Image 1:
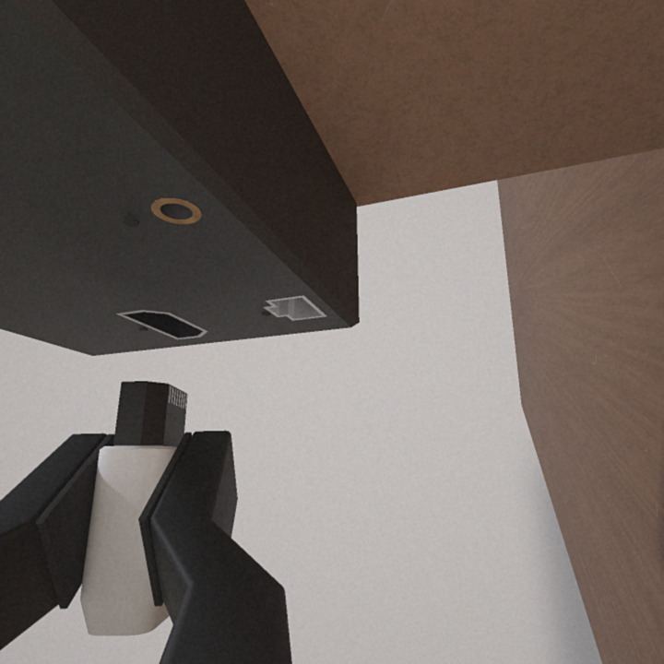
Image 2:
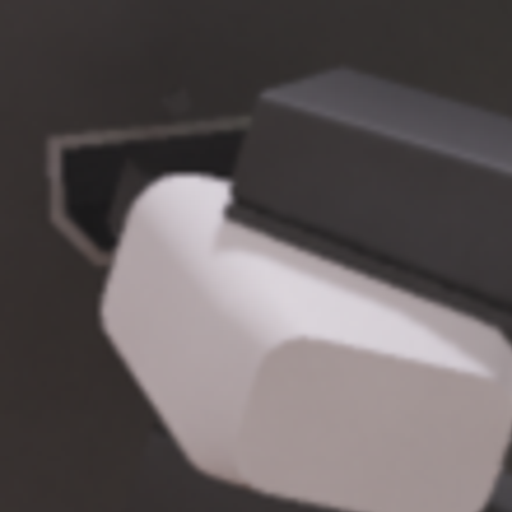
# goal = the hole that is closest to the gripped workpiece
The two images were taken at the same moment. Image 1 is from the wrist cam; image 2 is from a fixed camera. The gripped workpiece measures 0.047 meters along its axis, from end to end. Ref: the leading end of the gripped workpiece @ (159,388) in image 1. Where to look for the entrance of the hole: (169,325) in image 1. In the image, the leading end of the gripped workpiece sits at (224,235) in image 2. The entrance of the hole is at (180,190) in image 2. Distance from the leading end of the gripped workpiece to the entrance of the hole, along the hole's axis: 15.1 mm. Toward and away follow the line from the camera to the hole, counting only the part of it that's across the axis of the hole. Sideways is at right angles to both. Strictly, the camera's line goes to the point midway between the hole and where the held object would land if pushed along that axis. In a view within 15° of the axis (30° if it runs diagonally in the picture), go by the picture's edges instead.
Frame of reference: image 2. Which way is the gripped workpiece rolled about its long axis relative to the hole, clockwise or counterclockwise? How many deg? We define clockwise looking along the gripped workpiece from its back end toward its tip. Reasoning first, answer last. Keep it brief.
Across its tip, its midline runs from (207,287) to (240,182)
Matched to the hole, that would run from (225,288) to (222,181)
So it's rolled about 19° clockwise
So: 19° clockwise

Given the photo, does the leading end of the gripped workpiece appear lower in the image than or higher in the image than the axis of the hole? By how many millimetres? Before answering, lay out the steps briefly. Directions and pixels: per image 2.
Tip at (224,235), hole at (180,190)
Gap along the axis ≈ 15.1 mm
Pushed straight in, it lands at (179,178)
Its miss has a component of 11.5 px up in the image
Scale that way ≈ 11.64 px/mm
Offset = 11.5 / 11.64 = 1.0 mm
So: 1.0 mm higher

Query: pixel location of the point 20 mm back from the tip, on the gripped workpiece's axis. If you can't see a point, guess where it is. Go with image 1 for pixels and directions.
(149,480)

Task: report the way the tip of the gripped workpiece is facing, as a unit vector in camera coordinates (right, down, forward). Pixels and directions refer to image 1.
[-0.01, -0.96, 0.29]

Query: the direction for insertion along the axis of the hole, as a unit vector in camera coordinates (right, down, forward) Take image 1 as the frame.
[-0.01, -0.95, 0.30]

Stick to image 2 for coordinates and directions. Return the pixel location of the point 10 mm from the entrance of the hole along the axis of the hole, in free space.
(209,227)

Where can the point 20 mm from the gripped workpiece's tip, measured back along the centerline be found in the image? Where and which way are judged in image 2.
(284,315)

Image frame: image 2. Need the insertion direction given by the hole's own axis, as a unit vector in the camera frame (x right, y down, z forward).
[-0.12, -0.32, 0.94]

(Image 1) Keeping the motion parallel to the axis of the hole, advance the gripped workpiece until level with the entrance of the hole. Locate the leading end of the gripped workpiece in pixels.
(165,325)
